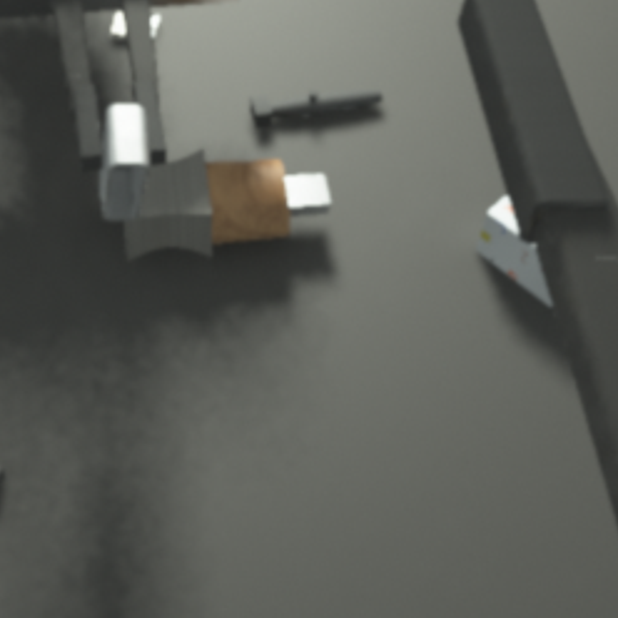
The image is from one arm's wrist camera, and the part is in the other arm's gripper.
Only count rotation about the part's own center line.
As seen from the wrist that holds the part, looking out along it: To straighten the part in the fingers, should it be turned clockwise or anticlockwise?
clockwise

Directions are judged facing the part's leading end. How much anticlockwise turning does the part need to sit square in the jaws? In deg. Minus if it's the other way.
5
